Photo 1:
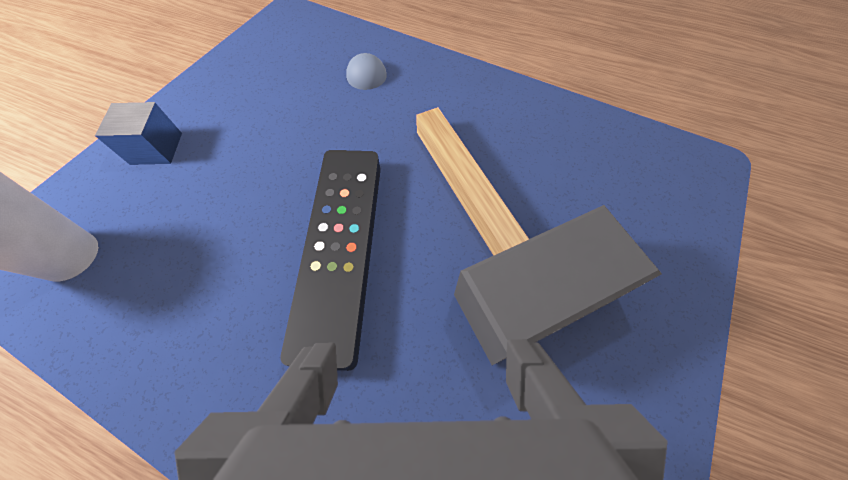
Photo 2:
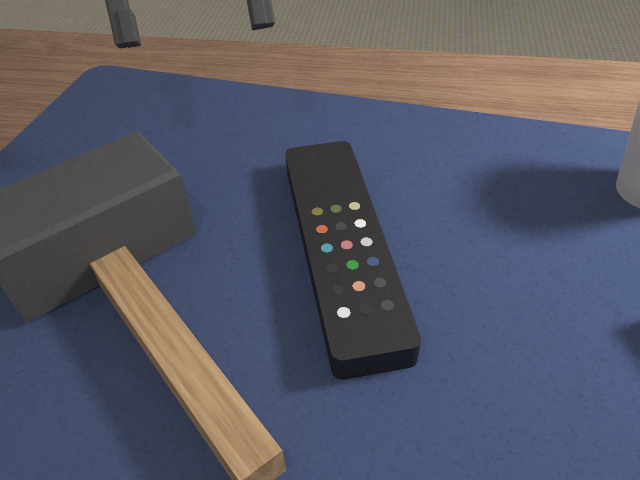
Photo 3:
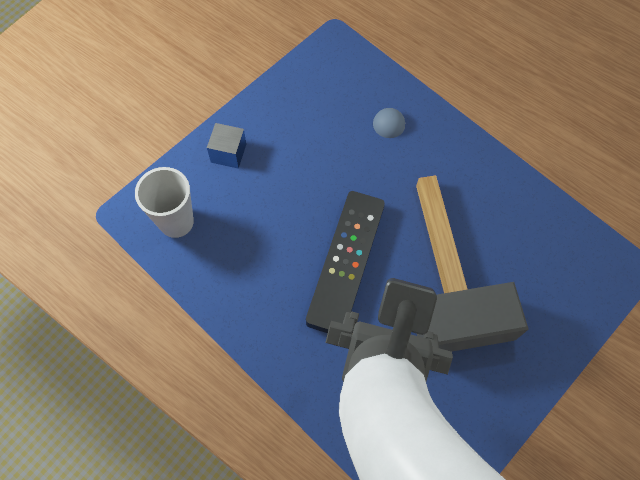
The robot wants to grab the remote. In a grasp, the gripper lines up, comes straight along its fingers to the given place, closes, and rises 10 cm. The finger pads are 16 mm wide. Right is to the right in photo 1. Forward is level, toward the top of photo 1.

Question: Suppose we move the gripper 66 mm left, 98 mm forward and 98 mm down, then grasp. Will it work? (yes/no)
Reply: yes

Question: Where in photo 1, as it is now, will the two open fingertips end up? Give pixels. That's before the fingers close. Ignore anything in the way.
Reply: [295, 245] and [381, 244]
